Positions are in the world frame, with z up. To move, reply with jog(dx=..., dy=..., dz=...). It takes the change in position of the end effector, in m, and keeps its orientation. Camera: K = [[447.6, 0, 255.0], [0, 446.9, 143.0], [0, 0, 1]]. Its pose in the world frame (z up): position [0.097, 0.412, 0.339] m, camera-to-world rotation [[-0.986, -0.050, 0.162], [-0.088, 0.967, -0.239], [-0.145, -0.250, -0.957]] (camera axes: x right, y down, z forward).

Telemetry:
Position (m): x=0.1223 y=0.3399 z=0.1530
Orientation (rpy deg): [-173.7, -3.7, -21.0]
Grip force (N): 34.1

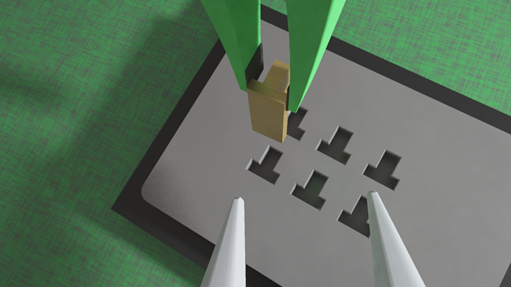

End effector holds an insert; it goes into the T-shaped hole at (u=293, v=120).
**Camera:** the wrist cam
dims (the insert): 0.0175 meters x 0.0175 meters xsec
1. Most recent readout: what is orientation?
[-173.7, -3.7, -21.0]
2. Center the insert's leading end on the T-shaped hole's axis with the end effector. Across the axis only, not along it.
jog(dx=-0.0067, dy=-0.0135, dz=0.0000)
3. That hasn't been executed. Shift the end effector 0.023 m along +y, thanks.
jog(dx=0.0000, dy=0.0230, dz=0.0000)
